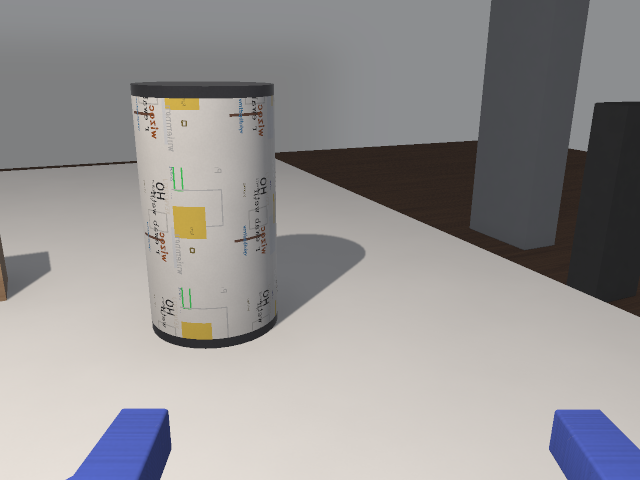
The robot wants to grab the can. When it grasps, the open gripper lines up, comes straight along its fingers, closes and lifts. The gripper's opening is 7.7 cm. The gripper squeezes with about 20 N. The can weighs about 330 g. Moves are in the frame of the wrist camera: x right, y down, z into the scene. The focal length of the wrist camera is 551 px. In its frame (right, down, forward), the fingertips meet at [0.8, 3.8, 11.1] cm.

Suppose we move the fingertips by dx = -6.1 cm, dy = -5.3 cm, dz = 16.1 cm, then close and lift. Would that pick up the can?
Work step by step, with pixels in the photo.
Open fingertips: [134, 209] and [290, 210]
Their height above the table: 6.2 cm
Way in: clear.
The fingers overlap it by 2.7 cm from their tips.
Width at the pads: 6.4 cm
Once gripped, the pads press on it about 10° from head-on.
Weight: about 330 g
Center of mass: [210, 208]
The pads can hold that.
Answer: Yes

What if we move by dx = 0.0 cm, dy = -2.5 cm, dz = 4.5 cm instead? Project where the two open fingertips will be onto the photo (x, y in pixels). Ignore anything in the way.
[213, 286] and [485, 287]

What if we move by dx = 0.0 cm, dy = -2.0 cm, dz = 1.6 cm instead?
[189, 319] and [522, 320]

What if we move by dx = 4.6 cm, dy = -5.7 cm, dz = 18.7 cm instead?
[348, 204] and [490, 205]
